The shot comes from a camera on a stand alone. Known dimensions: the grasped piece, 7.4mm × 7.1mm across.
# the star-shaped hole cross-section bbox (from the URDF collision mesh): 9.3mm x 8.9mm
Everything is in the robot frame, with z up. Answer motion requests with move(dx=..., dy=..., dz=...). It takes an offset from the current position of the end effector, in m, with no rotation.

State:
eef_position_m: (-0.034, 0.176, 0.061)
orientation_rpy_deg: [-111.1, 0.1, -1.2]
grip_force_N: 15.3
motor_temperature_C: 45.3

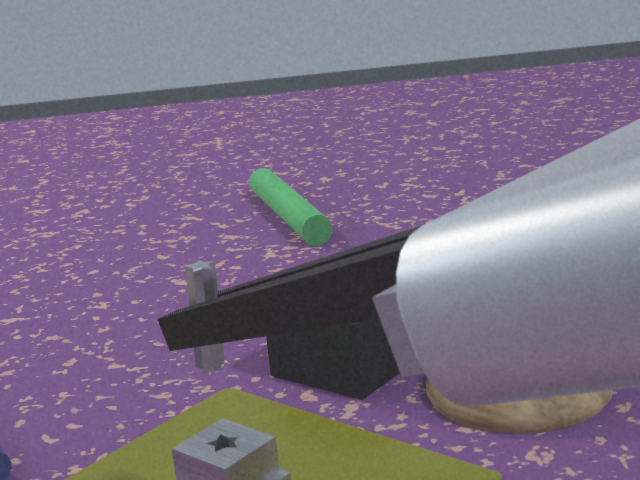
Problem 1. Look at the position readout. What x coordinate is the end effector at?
-0.034 m
